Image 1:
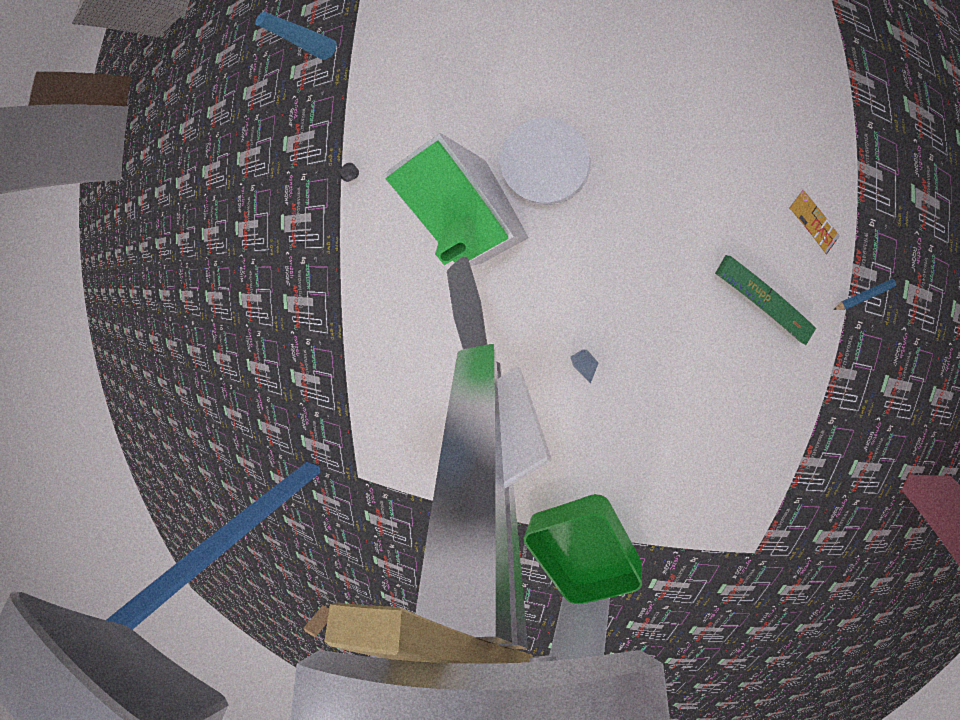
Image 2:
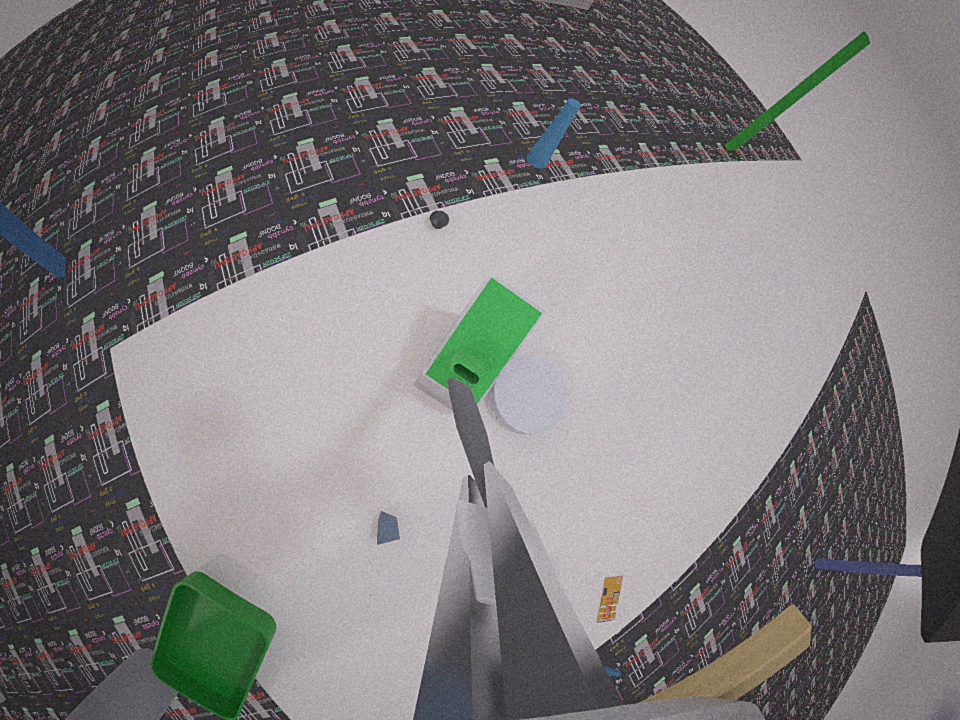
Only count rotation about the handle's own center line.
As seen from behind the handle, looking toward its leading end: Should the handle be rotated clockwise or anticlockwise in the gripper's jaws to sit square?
clockwise
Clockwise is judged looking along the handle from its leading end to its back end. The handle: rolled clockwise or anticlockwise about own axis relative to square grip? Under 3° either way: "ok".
clockwise
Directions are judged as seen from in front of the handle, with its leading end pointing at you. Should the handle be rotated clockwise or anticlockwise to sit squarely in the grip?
anticlockwise
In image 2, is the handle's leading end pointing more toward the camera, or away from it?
away
